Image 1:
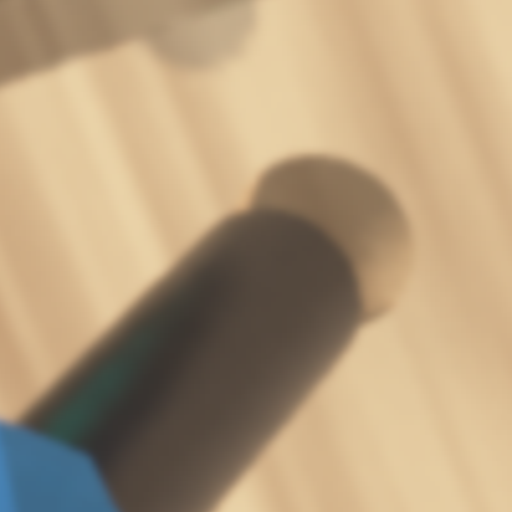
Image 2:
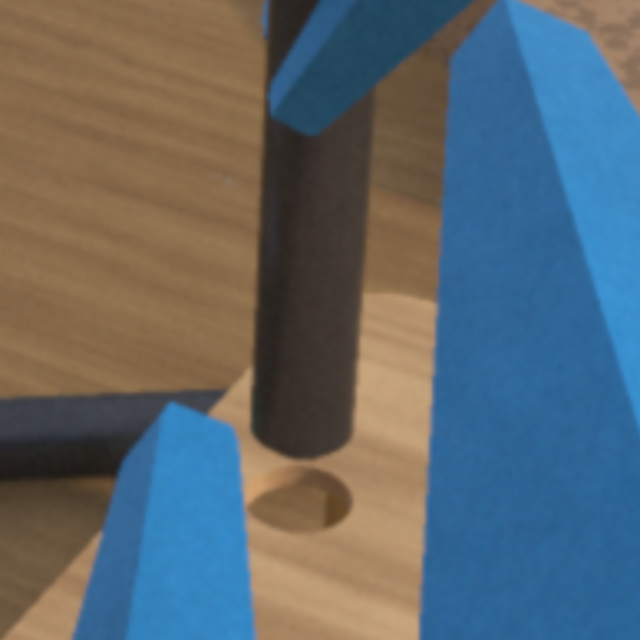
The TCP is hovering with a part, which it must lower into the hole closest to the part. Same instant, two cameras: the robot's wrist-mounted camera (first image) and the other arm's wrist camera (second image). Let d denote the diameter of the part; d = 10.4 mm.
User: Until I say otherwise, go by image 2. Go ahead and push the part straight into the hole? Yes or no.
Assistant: Yes. It's lined up and straight, so push it straight in.
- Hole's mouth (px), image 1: (322, 243)
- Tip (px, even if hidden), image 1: (279, 288)
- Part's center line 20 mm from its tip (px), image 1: (151, 427)
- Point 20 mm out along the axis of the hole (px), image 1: (203, 373)
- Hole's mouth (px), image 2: (298, 498)
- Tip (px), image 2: (301, 436)
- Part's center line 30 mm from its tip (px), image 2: (315, 180)
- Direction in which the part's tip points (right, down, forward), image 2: [-0.04, 0.86, 0.50]
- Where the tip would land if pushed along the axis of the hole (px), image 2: (298, 497)
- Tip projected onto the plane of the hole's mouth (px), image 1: (322, 241)
